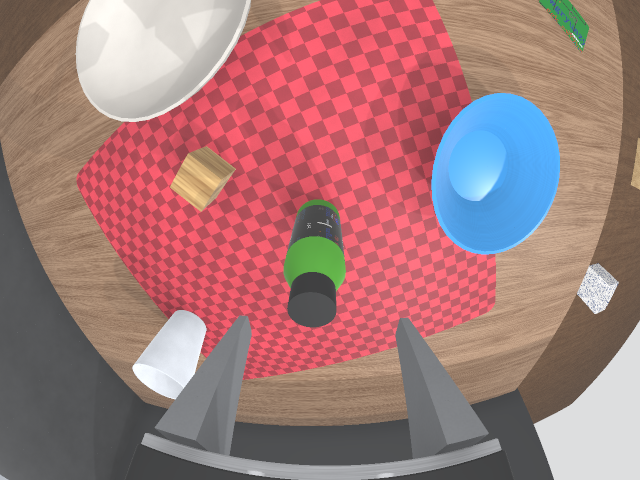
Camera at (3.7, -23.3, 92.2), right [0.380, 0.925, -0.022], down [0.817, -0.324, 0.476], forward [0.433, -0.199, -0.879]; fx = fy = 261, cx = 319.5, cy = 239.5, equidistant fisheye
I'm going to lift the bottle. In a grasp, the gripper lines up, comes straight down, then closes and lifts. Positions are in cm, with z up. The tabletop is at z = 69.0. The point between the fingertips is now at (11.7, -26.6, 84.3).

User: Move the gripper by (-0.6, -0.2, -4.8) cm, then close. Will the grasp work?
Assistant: No

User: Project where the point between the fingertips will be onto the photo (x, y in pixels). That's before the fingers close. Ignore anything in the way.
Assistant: (317, 259)

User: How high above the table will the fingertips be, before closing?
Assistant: 10.5 cm
